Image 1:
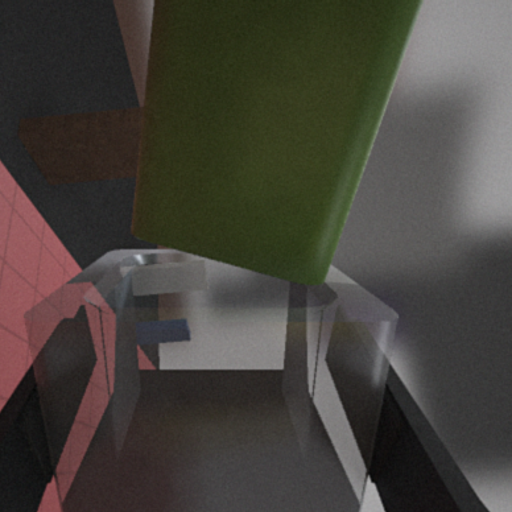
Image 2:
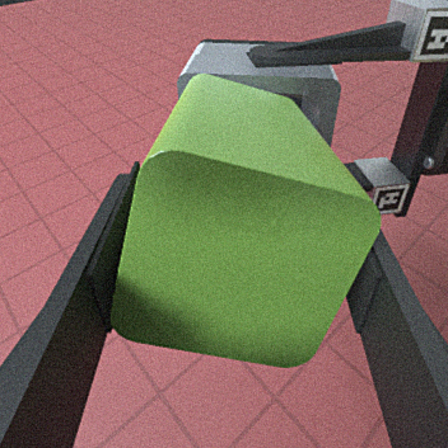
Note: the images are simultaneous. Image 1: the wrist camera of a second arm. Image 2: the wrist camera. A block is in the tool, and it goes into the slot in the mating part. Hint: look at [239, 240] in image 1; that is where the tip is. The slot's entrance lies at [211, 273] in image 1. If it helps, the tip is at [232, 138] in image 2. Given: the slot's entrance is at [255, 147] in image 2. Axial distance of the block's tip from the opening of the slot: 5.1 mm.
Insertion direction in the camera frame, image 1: [0.00, 0.94, 0.35]

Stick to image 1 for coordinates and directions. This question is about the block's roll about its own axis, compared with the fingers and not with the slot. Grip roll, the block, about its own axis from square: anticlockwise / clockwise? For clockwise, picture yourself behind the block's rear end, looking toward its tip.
Clockwise
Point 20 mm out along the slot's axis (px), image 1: [211, 161]
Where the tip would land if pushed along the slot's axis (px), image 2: [233, 131]

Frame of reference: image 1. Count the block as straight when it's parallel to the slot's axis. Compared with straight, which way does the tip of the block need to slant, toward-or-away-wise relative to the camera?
Toward the camera

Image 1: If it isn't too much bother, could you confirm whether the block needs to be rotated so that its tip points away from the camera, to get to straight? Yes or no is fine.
No
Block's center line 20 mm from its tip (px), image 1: [263, 134]

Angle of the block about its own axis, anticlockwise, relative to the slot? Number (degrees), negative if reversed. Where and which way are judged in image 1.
-15
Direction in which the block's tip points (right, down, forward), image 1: [-0.19, 0.88, 0.44]
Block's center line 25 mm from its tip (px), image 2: [233, 168]
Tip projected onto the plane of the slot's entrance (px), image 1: [238, 264]

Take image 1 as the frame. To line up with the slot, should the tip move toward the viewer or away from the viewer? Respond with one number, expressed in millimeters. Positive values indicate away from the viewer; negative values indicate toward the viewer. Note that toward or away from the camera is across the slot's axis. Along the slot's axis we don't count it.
-7.9
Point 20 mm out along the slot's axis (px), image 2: [253, 181]
